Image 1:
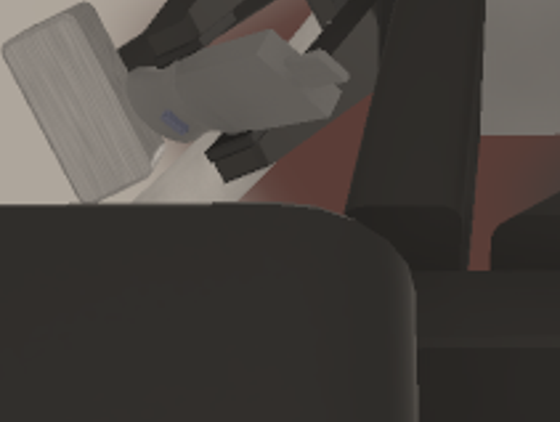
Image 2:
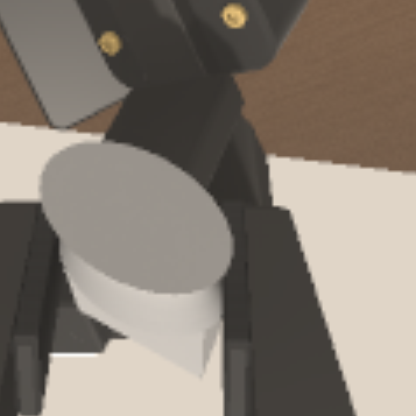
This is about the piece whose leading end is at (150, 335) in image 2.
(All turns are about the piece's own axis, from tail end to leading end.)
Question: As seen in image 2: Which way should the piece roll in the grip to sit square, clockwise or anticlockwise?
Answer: Anticlockwise
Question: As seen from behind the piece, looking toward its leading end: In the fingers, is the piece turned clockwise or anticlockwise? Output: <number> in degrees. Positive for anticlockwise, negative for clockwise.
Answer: -24.1
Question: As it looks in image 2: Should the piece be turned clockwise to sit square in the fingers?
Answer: No
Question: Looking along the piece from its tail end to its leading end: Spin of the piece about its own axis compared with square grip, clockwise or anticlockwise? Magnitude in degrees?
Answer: Clockwise, 24.1 degrees
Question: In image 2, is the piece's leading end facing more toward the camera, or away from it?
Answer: Away
